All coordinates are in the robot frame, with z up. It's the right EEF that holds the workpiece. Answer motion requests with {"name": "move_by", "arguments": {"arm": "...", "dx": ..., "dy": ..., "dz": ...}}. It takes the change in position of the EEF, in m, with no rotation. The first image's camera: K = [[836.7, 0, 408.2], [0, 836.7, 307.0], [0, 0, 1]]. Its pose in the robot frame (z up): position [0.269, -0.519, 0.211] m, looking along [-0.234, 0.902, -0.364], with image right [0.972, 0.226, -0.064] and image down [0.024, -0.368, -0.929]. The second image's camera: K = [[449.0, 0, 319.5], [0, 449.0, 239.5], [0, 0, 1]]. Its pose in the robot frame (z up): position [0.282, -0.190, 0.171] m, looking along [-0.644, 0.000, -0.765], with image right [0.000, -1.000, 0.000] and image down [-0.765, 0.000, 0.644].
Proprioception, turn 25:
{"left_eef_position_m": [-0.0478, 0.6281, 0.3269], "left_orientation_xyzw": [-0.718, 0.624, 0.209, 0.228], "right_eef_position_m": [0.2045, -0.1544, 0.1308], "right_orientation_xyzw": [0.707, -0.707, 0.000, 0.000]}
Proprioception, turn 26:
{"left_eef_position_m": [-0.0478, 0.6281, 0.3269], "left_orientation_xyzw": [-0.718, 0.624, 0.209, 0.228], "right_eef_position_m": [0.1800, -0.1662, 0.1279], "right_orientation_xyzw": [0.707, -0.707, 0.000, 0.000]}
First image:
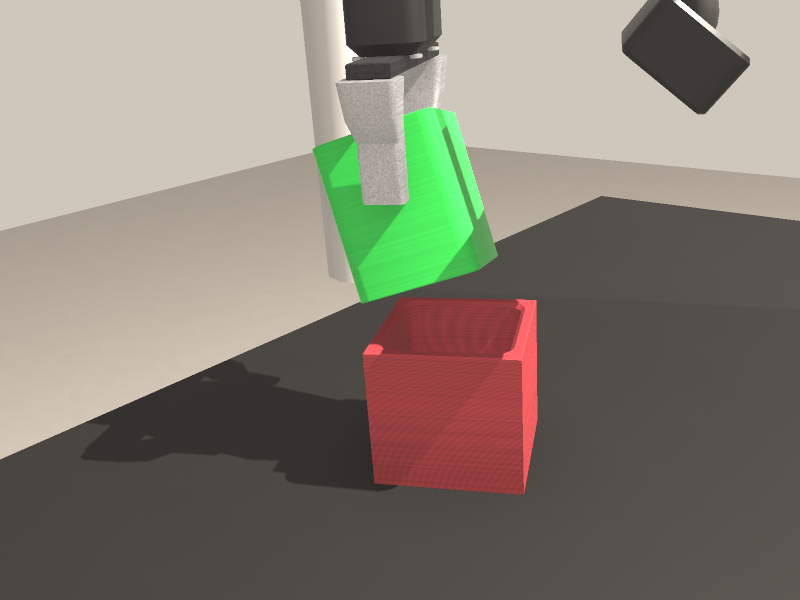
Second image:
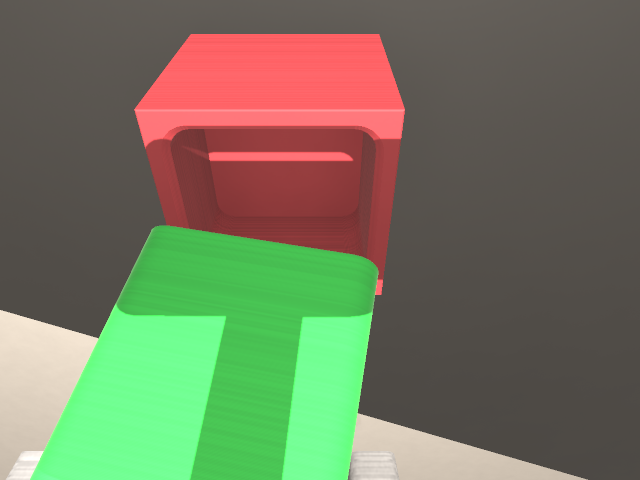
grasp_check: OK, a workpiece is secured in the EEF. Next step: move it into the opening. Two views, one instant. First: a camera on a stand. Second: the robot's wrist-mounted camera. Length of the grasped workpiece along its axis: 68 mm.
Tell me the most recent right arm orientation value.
[0.707, -0.707, 0.000, 0.000]
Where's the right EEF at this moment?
[0.1800, -0.1662, 0.1279]
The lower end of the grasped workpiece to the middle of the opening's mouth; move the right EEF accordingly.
{"name": "move_by", "arguments": {"arm": "right", "dx": 0.0092, "dy": -0.0003, "dz": -0.0217}}
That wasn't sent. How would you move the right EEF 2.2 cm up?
{"name": "move_by", "arguments": {"arm": "right", "dx": 0.0000, "dy": 0.0000, "dz": 0.0220}}
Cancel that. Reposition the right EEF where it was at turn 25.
{"name": "move_by", "arguments": {"arm": "right", "dx": 0.0245, "dy": 0.0118, "dz": 0.0029}}
